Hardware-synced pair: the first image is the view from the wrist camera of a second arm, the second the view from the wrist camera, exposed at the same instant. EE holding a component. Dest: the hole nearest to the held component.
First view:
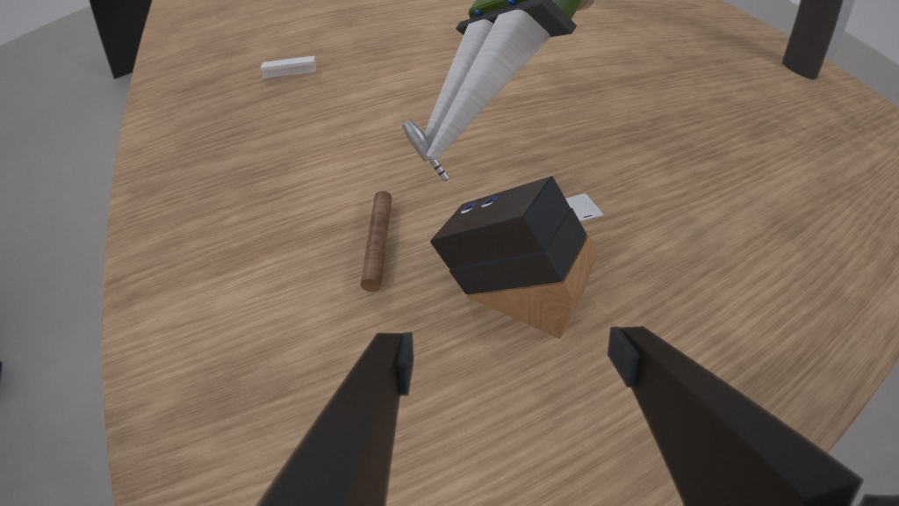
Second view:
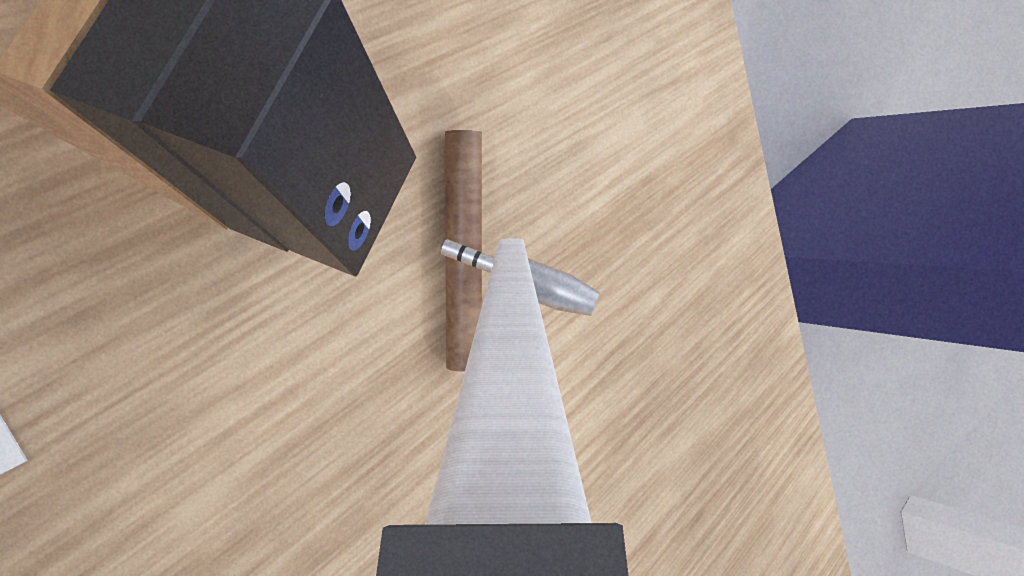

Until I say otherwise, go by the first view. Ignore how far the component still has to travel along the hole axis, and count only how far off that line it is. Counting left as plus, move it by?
-1.4 mm
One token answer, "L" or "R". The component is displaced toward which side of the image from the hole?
L
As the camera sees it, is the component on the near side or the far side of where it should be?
the near side
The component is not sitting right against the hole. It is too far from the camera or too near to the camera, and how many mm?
Too near to the camera, by 3.1 mm.
